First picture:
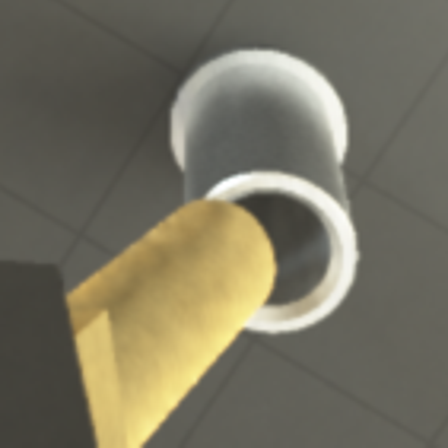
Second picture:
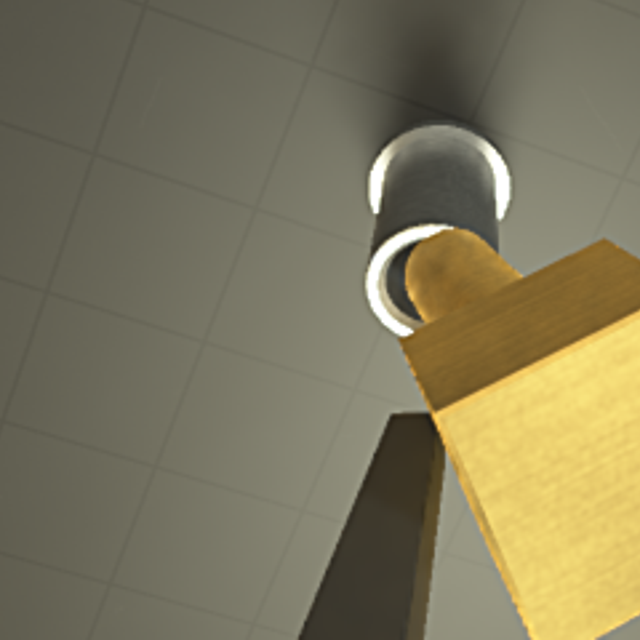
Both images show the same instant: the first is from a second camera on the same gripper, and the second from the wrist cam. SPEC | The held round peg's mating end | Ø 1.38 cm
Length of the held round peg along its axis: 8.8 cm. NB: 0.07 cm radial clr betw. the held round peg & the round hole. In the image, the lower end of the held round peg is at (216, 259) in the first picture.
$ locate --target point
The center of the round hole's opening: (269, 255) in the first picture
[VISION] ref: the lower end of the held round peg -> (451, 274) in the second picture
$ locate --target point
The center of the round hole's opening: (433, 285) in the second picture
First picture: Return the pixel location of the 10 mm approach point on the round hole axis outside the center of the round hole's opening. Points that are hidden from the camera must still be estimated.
(273, 300)
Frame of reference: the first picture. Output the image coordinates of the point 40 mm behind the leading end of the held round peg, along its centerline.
(93, 375)
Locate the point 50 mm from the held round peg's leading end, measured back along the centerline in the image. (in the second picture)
(521, 359)
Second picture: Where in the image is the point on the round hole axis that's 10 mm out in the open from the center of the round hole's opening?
(430, 320)
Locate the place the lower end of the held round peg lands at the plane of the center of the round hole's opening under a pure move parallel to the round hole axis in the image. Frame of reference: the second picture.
(452, 244)
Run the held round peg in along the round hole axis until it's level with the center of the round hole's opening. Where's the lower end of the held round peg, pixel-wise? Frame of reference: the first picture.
(215, 221)
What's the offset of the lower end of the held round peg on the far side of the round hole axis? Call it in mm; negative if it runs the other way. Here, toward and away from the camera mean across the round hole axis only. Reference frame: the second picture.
-7
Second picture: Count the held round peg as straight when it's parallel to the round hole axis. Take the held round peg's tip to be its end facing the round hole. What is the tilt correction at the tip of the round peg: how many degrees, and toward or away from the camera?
20° toward the camera
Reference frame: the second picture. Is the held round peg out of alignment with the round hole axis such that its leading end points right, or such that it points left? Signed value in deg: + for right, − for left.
-9
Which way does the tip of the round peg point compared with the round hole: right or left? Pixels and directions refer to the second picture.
Left
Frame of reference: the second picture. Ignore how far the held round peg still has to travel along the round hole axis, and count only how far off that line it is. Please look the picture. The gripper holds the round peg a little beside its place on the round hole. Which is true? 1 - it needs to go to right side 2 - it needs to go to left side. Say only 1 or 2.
2
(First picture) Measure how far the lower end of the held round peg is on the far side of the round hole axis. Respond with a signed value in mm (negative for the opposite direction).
-5
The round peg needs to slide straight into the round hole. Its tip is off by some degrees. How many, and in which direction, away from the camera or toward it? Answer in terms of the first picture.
15 degrees, away from the camera.
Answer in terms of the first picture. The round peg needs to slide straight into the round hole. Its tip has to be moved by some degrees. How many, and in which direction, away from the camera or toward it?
15 degrees, toward the camera.
